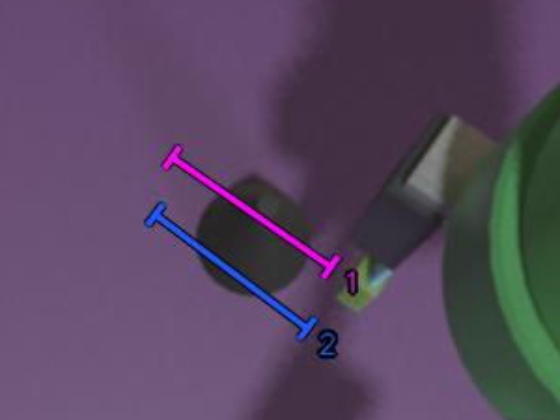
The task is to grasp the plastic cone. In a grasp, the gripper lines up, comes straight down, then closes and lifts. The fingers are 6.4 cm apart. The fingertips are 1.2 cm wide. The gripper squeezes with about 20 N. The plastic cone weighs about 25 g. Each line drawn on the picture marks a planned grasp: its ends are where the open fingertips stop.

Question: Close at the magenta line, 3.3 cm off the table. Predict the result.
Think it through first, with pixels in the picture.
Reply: Open fingertips: (172, 157) and (330, 267)
Way in: clear.
The fingers overlap it by 2.0 cm from their tips.
Width at the pads: 1.9 cm
Once gripped, the pads press on it about 20° from head-on.
Weight: about 25 g
Center of mass: (257, 230), 0.0 cm horizontally from the middle of where it's gripped
The pads can hold that.
Answer: It's held firmly, and lifts cleanly.
